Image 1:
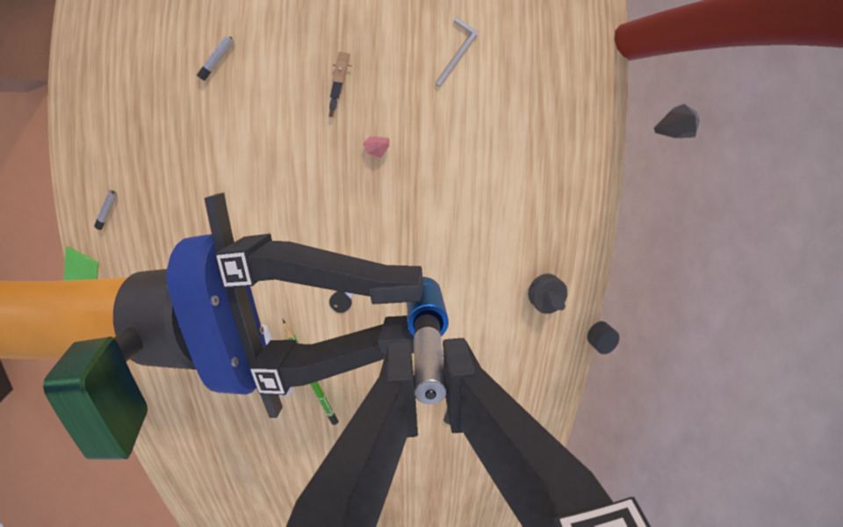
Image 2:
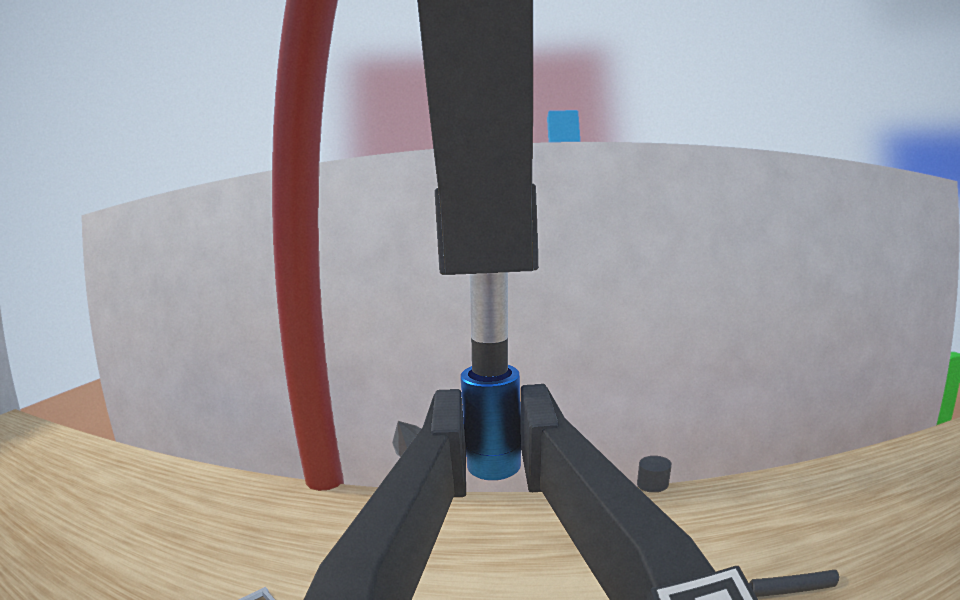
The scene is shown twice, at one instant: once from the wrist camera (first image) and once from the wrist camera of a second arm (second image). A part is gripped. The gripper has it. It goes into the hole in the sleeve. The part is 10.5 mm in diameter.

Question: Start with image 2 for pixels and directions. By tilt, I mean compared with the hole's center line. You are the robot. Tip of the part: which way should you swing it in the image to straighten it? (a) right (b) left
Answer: a
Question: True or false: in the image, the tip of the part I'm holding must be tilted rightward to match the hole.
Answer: True
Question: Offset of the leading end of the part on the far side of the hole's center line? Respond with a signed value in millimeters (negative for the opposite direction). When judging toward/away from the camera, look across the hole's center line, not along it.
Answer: -1
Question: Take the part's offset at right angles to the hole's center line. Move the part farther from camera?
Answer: Yes
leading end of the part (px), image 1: [426, 325]
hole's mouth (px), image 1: [428, 323]
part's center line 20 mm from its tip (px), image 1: [428, 352]
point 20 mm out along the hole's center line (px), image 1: [432, 348]
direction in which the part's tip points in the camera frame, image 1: [-0.02, -0.35, 0.93]
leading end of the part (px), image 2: [489, 370]
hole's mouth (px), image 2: [489, 373]
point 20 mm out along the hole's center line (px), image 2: [486, 307]
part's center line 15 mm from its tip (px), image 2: [489, 321]
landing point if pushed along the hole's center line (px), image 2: [490, 373]
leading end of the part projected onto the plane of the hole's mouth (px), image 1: [426, 324]
